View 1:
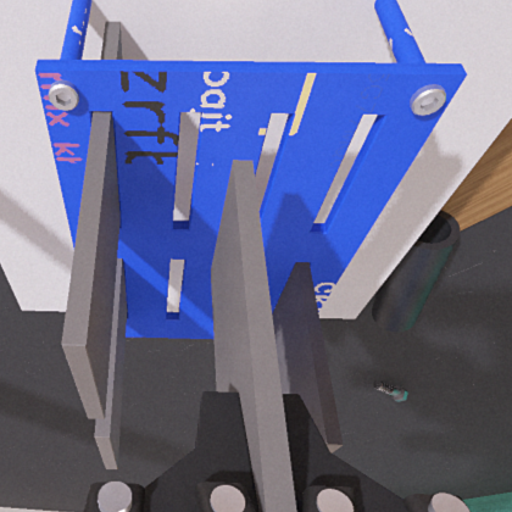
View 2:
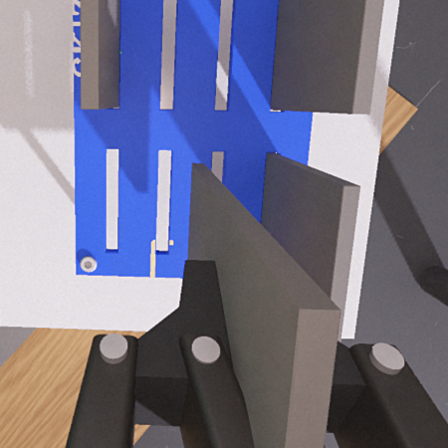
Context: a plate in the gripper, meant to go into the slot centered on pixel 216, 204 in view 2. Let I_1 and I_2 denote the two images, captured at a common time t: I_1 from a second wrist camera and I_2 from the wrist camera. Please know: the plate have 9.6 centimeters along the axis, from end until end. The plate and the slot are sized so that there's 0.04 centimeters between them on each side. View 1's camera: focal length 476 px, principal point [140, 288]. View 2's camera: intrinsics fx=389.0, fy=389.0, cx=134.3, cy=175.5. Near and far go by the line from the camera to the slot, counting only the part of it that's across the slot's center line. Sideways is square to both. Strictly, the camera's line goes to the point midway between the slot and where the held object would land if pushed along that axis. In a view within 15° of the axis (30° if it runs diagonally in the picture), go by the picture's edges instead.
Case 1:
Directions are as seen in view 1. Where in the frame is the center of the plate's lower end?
[228, 223]

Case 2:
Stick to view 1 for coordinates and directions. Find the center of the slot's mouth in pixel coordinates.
[185, 180]

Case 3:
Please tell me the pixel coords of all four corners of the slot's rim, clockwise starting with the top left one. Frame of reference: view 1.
[180, 113], [202, 113], [188, 230], [172, 229]

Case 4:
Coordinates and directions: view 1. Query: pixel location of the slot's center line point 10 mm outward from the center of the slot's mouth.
[186, 208]

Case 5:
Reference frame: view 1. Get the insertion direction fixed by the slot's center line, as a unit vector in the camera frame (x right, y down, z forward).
[0.04, -0.85, 0.53]

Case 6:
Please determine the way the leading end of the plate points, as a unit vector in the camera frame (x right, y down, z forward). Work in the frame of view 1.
[0.04, -0.85, 0.53]

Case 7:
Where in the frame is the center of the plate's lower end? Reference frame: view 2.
[194, 220]

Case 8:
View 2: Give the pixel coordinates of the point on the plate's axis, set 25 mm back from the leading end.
[205, 246]

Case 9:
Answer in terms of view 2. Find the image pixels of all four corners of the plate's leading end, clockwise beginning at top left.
[191, 162], [203, 163], [197, 274], [186, 274]

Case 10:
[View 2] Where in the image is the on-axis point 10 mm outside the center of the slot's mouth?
[220, 211]

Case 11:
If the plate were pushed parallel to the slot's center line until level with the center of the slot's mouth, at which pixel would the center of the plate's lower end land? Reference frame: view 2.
[190, 208]

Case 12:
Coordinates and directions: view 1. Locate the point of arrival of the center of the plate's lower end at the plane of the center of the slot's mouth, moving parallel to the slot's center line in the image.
[224, 176]

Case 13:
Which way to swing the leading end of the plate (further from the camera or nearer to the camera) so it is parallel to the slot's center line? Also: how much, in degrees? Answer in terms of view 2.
0.0°

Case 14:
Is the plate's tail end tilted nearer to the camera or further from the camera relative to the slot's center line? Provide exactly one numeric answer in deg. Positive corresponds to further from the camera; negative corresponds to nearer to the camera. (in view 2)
0.0

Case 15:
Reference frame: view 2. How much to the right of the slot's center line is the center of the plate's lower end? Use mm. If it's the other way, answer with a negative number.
-9.6

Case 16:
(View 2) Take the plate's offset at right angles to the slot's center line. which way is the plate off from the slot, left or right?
left

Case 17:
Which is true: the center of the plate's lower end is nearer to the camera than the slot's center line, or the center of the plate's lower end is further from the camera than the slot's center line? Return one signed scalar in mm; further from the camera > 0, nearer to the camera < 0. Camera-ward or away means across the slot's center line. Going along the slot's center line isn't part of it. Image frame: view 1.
-0.3

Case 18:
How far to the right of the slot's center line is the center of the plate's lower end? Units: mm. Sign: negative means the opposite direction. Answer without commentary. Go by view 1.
+10.2

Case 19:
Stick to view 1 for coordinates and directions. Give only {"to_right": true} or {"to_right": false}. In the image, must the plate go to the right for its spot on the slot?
{"to_right": false}
